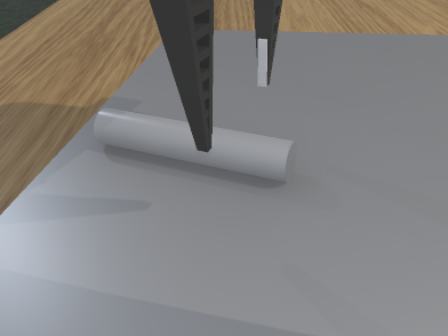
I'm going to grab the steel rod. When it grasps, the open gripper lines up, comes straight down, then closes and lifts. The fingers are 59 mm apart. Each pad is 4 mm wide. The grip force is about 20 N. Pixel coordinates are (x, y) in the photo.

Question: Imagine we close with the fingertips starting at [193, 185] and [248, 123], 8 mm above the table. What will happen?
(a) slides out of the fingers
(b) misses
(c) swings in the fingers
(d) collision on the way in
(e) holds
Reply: e
